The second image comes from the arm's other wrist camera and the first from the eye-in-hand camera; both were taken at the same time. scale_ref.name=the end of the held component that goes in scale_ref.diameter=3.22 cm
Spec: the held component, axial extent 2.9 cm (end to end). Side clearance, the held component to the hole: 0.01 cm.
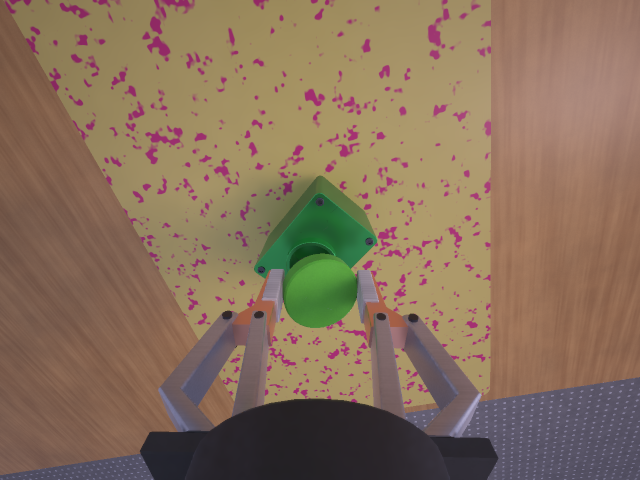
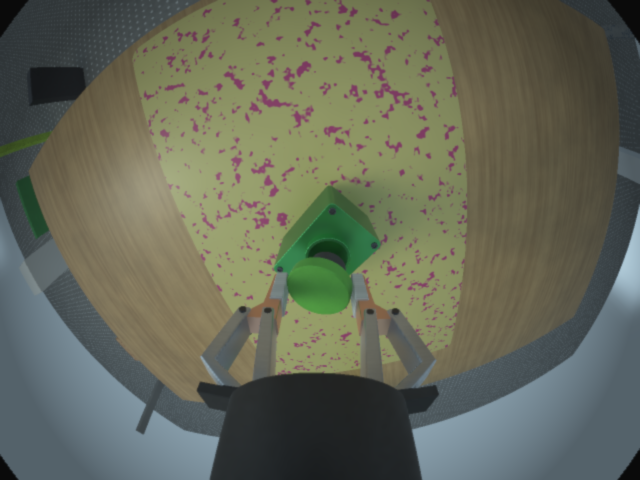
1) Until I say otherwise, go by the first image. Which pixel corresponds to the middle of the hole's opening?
(311, 265)
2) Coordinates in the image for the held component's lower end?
(311, 274)
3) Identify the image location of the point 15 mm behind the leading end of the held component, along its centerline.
(316, 284)
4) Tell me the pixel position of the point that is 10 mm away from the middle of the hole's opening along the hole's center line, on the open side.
(311, 272)
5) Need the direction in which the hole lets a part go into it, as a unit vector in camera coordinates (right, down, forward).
[0.01, -0.41, 0.91]
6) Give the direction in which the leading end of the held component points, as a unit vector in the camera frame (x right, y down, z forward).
[-0.26, -0.31, 0.92]
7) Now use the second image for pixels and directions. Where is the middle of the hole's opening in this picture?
(327, 258)
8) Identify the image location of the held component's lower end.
(328, 266)
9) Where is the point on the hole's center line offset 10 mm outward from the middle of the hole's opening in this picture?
(328, 265)
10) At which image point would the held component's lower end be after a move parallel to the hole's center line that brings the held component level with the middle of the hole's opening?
(327, 258)
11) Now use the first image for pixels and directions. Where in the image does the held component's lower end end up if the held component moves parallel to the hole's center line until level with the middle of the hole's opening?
(311, 265)
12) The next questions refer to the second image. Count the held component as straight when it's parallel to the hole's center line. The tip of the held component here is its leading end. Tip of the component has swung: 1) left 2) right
2
